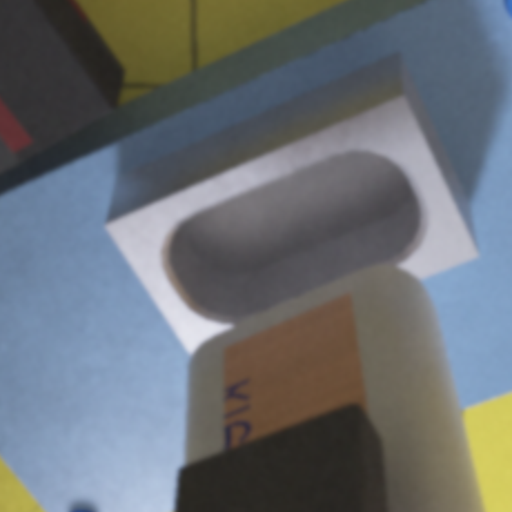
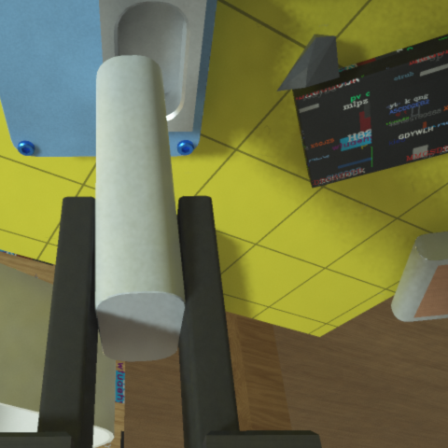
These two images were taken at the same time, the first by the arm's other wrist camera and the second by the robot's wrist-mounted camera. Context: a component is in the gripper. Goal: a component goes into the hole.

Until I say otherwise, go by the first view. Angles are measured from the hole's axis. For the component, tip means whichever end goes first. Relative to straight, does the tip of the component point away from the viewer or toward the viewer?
away

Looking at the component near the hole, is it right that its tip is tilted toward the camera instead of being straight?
No

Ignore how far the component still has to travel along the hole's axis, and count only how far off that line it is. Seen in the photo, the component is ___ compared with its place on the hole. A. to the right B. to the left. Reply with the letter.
A

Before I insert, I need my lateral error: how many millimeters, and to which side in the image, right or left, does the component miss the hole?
3 mm, right

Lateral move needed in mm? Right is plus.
-3 mm

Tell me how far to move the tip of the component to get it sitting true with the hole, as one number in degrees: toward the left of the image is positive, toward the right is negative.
-3°

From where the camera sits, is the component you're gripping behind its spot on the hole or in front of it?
Behind

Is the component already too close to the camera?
No
